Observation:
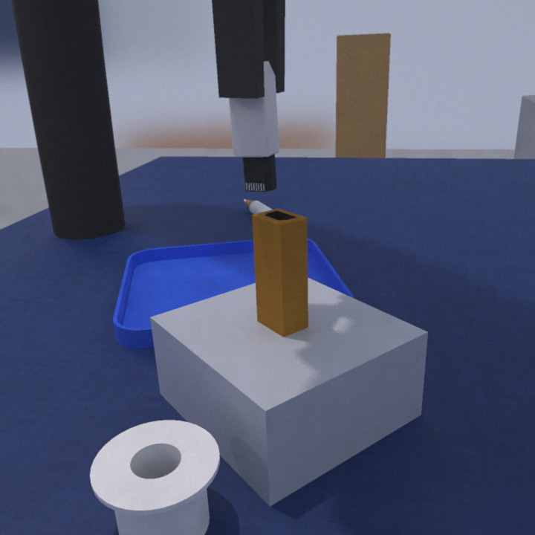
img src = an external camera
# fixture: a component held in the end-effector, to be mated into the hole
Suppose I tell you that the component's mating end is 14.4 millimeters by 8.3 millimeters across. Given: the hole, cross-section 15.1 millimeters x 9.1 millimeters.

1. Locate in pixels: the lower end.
[259, 189]
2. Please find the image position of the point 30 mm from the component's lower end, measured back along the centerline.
[254, 124]
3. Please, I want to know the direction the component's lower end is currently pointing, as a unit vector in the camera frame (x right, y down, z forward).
[0.07, 0.94, 0.34]
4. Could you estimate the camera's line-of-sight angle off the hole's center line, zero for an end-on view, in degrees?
73 degrees
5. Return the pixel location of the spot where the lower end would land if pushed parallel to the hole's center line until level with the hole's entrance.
[260, 209]
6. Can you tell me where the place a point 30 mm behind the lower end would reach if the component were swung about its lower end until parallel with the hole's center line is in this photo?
[256, 124]
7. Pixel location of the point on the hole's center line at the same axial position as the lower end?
[278, 195]
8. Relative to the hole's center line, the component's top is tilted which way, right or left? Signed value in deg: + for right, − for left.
-2
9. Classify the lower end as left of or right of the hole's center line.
left
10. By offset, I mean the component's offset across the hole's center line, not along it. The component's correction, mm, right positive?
8.8 mm
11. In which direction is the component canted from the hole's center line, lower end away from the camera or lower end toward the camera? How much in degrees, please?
toward, 2 degrees
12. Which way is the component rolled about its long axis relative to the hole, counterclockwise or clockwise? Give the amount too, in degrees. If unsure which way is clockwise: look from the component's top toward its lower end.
counterclockwise, 29 degrees
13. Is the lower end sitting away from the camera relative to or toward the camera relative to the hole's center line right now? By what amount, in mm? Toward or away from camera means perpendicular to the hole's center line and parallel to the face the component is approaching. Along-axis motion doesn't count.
away, 11.0 mm
